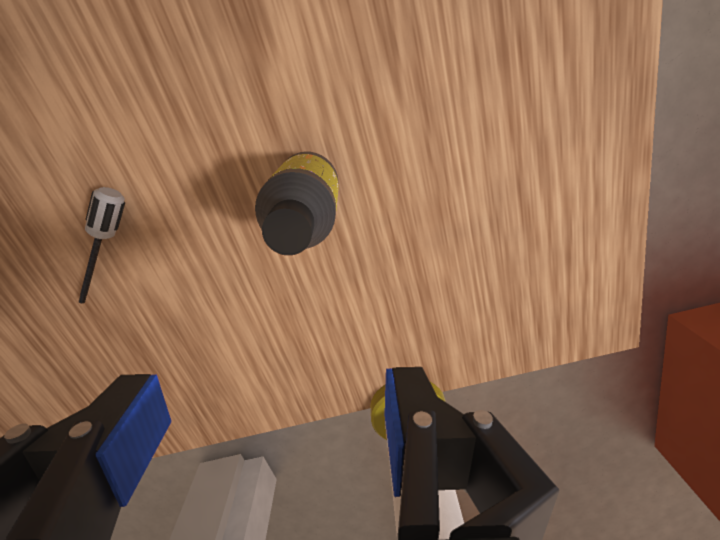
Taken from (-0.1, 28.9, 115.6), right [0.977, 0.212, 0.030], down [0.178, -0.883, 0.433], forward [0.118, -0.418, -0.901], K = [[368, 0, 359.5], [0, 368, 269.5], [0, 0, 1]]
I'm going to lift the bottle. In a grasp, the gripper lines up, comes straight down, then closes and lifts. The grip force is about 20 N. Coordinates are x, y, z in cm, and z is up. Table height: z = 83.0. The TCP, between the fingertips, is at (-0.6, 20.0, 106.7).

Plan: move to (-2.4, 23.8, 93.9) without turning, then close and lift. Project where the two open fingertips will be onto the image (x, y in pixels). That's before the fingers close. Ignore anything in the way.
(230, 179) and (350, 177)

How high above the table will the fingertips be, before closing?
10.9 cm

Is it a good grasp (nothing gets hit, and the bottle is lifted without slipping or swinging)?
No

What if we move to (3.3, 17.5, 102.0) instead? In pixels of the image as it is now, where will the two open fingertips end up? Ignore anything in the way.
(296, 373) and (442, 369)

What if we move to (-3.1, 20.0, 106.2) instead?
(92, 374) and (309, 368)
